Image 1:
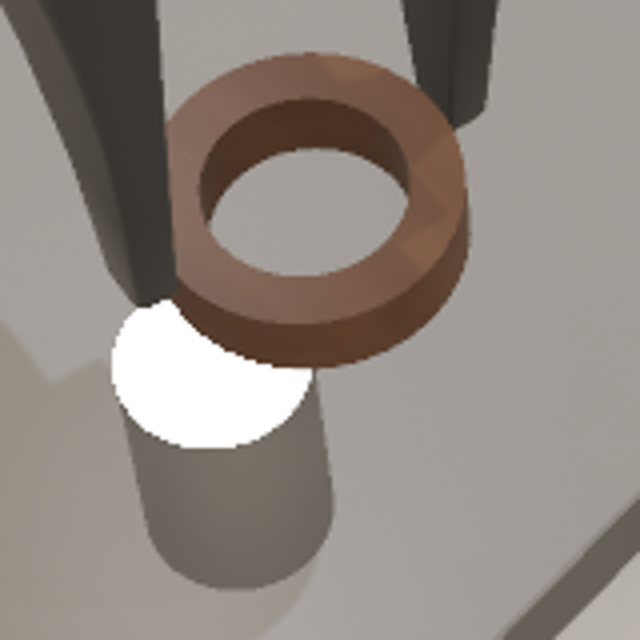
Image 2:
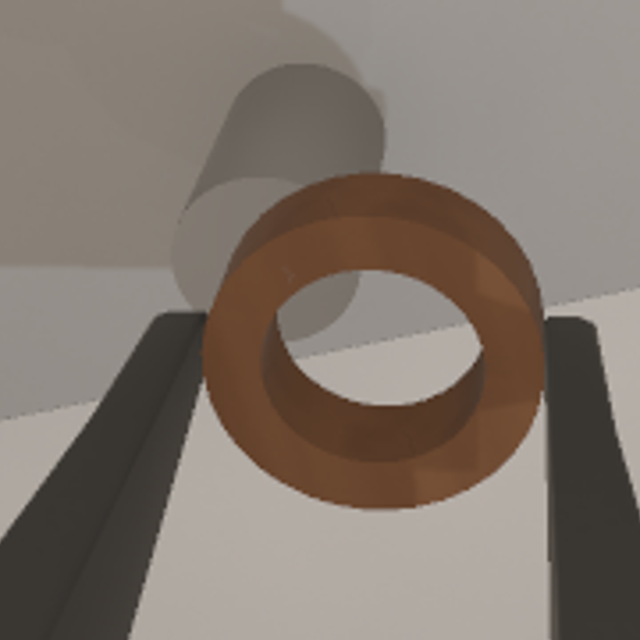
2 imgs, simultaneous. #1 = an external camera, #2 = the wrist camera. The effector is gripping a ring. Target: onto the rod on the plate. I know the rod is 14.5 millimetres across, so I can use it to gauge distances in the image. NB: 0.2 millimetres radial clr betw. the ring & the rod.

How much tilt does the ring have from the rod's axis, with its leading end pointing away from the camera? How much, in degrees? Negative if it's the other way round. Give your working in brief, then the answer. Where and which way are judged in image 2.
Leading end at (382, 316)
10 mm back along its center line: (366, 404)
If it were straight, that would be at (367, 406)
The difference has a component of 1.5 px nearer to the camera
At about 13.2 px/mm, that's 1.5 / 13.2 = 0.1 mm
Its rear end leans asin(0.1 / 10) = 1° that way, so its leading end points further from the camera
Answer: 1
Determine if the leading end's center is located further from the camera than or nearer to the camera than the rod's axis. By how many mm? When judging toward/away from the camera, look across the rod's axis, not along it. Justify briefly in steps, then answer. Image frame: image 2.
Image 2: leading end at (382, 316), rod at (265, 262)
Image 1: leading end at (312, 236), rod at (213, 361)
Let g be the gap along the axis, d the offset away from image 2's camera, and s the offset to the right in image 2
s ≈ 9.1 mm
In image 2 it looks 1.2 mm out along the axis: 0.55 g + 0.84 d - 0.07 s = 1.2
In image 1 it looks 7.6 mm out along the axis: 0.53 g - 0.83 d + 0.15 s = 7.6
Solving: g = 7.5 mm, d = -2.7 mm
Answer: 2.7 mm nearer
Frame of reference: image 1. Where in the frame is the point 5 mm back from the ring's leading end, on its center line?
(306, 196)
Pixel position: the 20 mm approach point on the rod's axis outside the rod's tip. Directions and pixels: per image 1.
(185, 207)
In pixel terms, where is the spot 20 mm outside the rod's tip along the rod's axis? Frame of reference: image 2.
(209, 435)
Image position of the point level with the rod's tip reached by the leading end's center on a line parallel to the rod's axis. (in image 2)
(391, 259)
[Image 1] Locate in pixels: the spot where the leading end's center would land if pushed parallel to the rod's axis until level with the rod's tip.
(320, 292)
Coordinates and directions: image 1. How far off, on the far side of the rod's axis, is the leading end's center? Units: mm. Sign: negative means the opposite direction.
4.5
